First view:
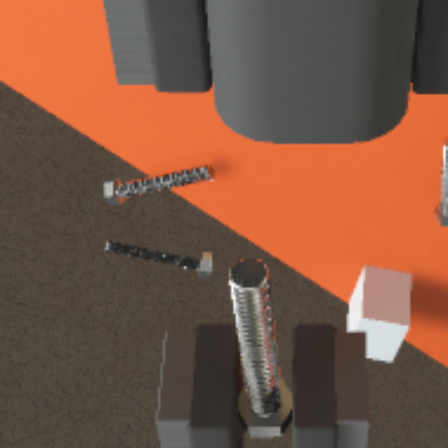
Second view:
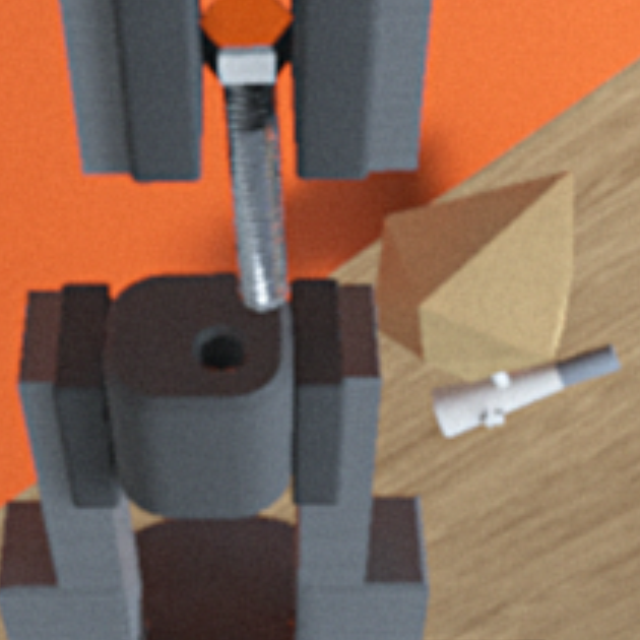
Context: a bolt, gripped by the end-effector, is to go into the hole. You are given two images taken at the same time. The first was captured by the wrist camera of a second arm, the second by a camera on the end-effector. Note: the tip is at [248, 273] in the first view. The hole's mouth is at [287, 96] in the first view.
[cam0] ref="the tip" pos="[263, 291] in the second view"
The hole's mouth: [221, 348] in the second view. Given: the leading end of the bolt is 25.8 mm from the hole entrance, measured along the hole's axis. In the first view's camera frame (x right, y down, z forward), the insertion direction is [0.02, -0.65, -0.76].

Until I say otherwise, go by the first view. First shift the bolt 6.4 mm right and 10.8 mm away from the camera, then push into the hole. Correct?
Not yet. Swing the bolt's tail end 2° left, pivoting on its tip. Then make that move, and push it straight in.
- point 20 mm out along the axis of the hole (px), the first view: [288, 189]
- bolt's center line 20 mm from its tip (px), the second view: [255, 176]
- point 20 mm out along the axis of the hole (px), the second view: [217, 253]
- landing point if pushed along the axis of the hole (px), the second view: [264, 414]
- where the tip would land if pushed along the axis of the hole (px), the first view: [241, 158]
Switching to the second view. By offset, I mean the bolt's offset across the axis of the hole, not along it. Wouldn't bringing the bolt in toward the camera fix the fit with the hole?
No
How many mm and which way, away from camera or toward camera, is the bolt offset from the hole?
11.2 mm toward the camera.
